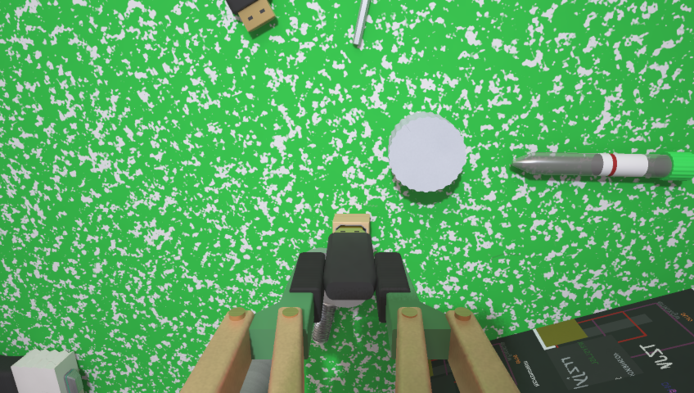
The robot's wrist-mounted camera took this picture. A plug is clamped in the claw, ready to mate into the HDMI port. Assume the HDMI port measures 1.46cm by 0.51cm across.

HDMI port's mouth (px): [350, 230]
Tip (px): [349, 232]
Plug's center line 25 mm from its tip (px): [349, 257]
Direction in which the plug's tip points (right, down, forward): [0.00, -0.30, 0.96]
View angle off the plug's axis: 23°
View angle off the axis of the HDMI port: 23°
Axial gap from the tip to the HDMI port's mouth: 11.8 mm
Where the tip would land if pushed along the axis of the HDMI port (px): [351, 222]
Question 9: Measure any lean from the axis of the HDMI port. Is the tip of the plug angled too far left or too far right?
Too far left
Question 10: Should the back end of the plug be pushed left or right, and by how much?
Left, 5°
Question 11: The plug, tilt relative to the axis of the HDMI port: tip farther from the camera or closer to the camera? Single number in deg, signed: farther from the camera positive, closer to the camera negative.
1
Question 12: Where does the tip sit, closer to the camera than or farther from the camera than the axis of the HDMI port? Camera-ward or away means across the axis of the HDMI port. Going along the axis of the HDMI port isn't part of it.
Closer
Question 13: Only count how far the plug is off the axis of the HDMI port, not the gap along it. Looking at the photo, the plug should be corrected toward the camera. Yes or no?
No
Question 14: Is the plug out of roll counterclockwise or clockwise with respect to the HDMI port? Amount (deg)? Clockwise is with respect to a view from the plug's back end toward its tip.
1° clockwise
